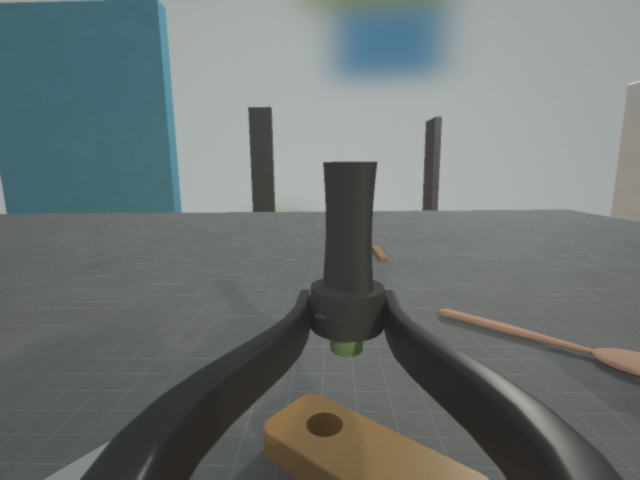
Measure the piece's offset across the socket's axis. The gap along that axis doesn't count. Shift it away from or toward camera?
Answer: Toward
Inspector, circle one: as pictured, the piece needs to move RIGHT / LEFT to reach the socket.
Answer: Left
